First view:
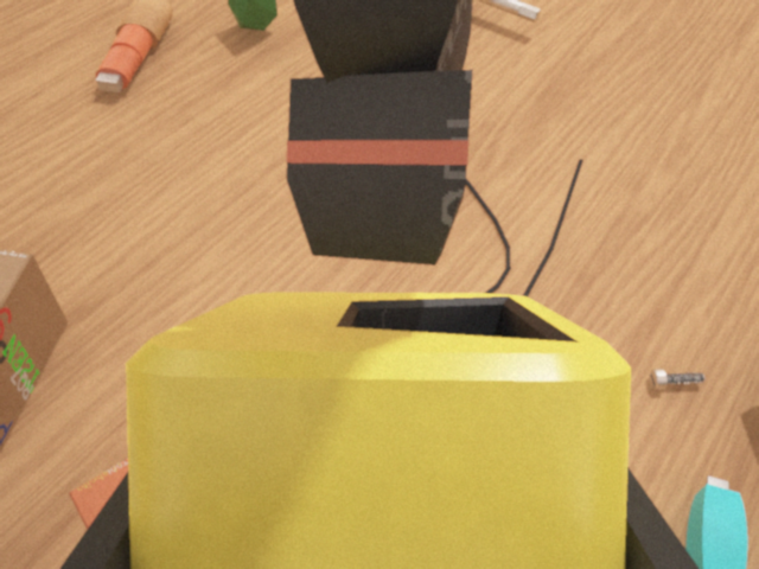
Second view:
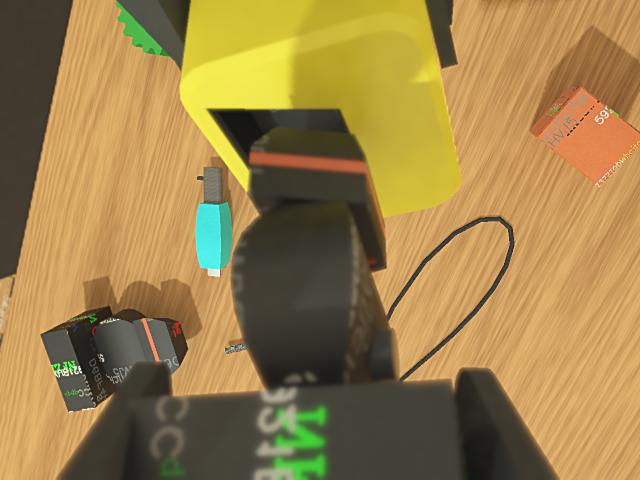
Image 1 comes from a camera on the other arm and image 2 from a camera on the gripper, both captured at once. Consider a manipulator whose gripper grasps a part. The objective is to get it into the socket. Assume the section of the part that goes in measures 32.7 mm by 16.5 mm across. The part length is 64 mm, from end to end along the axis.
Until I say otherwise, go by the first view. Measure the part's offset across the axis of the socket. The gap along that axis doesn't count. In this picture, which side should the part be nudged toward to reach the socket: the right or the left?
It should be nudged toward the right.
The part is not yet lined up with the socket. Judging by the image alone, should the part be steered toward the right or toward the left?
Toward the right
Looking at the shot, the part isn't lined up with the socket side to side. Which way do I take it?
Right
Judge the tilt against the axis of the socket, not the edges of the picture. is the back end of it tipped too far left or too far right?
right
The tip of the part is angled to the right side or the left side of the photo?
It is angled to the left side.
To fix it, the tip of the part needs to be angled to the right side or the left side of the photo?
It needs to be angled to the right side.
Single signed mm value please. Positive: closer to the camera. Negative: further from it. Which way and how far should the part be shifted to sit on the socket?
-5.8
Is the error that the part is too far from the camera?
No
